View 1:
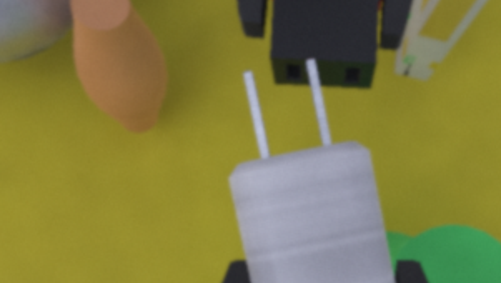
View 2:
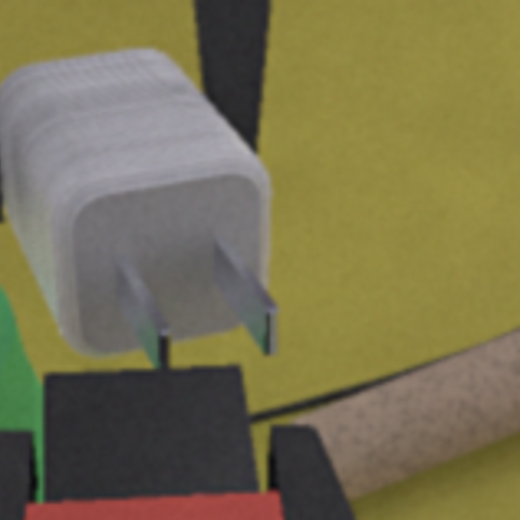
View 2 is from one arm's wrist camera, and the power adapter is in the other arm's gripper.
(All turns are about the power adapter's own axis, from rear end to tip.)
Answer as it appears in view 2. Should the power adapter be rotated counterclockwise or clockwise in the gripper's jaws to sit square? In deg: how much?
1° clockwise
